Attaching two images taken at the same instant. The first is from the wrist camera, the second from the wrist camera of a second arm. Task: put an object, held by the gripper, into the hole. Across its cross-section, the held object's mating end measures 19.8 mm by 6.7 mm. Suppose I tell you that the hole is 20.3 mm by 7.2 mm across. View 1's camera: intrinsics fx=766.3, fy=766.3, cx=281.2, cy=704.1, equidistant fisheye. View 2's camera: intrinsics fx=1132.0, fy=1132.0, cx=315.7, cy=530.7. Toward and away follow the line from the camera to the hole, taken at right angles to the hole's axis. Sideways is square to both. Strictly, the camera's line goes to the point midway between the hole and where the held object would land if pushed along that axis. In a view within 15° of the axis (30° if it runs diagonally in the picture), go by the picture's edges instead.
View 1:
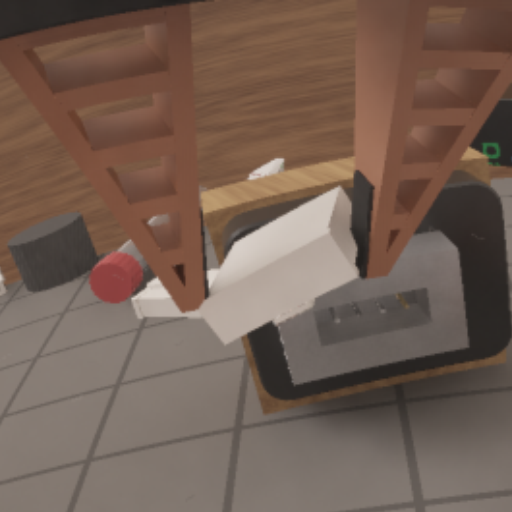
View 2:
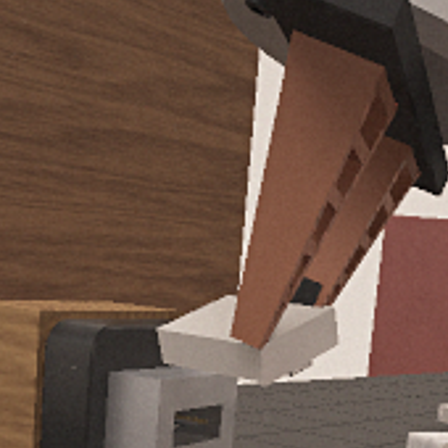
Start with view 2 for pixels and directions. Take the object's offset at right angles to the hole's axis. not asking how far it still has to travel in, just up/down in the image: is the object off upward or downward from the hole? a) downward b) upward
b
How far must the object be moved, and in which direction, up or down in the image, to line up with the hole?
18.5 mm down
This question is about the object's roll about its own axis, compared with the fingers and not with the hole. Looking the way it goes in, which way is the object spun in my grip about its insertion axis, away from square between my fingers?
Counterclockwise
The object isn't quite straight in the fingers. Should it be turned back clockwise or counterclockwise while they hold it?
It should be turned back clockwise, 29 degrees.
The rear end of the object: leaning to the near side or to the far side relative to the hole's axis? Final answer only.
near side
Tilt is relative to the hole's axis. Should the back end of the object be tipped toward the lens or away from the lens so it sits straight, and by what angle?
Away from the lens, 15°
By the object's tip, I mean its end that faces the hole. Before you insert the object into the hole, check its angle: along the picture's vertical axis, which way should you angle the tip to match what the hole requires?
Down
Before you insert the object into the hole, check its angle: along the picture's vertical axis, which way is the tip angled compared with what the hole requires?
Up
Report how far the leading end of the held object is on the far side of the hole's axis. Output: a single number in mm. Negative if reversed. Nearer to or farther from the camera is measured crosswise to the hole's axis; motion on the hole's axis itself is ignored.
-12.0
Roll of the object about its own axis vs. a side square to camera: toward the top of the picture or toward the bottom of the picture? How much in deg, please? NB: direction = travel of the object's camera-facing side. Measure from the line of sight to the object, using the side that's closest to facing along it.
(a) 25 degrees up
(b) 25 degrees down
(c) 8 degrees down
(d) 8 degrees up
b
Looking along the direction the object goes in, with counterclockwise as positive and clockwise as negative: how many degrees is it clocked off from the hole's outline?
20°
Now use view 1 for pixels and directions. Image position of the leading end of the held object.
(297, 230)
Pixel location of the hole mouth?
(373, 316)
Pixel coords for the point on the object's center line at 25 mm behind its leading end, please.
(274, 289)
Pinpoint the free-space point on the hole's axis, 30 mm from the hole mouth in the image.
(418, 395)
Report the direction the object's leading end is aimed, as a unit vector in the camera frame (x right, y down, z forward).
[0.14, -0.81, 0.57]
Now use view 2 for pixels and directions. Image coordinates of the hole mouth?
(198, 425)
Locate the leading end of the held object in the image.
(195, 328)
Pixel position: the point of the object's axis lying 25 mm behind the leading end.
(298, 345)
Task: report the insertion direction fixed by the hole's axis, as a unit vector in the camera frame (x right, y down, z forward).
[-0.92, -0.18, 0.35]
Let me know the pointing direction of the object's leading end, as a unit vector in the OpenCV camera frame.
[-0.79, -0.22, 0.57]
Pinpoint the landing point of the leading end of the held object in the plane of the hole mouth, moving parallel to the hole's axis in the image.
(182, 326)
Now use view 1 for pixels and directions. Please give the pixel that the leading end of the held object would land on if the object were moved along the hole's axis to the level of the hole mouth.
(295, 225)
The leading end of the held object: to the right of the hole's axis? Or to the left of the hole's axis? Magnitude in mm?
left, 4.0 mm
